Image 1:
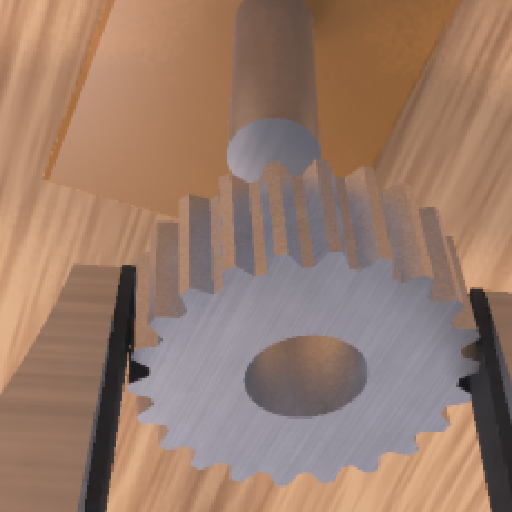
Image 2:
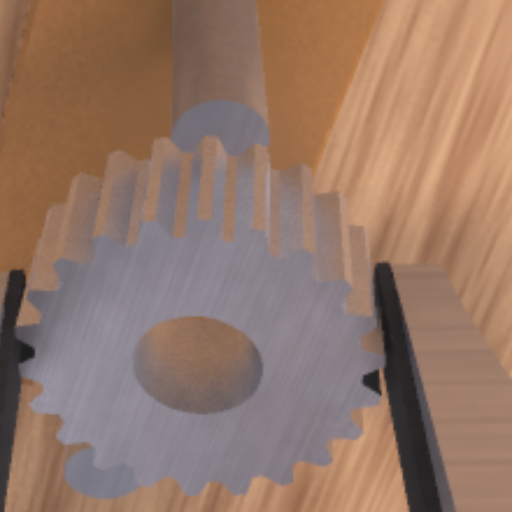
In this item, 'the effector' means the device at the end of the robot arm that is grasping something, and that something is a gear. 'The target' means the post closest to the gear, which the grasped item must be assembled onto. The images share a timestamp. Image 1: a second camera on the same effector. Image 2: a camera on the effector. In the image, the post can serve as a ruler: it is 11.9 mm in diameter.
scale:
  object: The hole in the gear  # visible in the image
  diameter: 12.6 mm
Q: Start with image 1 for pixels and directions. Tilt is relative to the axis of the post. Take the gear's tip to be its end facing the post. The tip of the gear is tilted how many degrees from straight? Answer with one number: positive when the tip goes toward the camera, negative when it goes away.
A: +4.4°
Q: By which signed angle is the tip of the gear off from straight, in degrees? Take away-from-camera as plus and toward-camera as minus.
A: -4.4°
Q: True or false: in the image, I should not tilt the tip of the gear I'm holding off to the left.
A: True
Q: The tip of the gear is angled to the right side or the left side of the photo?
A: It is angled to the left side.
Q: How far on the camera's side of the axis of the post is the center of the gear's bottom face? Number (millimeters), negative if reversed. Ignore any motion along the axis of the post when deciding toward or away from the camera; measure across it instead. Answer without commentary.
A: -0.3
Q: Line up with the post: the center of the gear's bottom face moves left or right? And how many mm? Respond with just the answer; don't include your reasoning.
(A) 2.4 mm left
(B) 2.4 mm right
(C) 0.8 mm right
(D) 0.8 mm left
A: A
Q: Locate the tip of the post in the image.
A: (273, 156)
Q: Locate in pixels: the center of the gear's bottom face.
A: (296, 281)
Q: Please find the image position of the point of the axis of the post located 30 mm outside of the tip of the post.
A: (274, 342)
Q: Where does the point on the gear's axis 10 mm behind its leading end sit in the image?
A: (304, 358)
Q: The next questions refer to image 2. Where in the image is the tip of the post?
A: (220, 139)
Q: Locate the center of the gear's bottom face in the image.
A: (204, 274)
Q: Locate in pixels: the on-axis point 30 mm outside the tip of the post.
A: (230, 342)
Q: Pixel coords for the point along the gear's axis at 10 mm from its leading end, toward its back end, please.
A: (198, 347)
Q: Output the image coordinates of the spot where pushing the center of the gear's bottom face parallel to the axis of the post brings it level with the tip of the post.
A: (200, 139)
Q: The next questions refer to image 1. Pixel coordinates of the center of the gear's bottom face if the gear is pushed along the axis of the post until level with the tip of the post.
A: (292, 157)
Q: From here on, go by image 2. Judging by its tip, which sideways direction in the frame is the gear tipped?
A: Right
